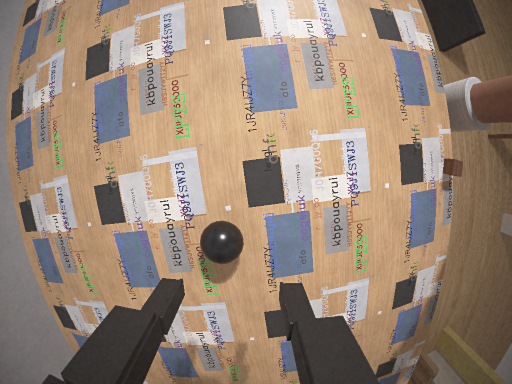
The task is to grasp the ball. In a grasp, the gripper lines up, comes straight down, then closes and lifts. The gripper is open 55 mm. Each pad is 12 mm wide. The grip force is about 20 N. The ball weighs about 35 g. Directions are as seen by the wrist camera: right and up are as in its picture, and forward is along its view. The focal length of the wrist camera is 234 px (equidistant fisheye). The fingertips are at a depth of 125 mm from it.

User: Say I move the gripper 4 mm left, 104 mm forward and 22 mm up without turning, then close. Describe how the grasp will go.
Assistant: The fingers miss it, and close on air.

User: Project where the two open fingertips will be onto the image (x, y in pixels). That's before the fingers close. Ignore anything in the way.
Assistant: (210, 225) and (265, 226)

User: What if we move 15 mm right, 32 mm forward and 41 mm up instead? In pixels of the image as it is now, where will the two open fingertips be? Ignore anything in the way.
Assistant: (216, 212) and (297, 214)

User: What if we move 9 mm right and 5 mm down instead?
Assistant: (199, 295) and (294, 296)

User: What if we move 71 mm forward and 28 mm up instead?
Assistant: (207, 223) and (271, 224)

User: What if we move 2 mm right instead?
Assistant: (186, 287) and (282, 290)
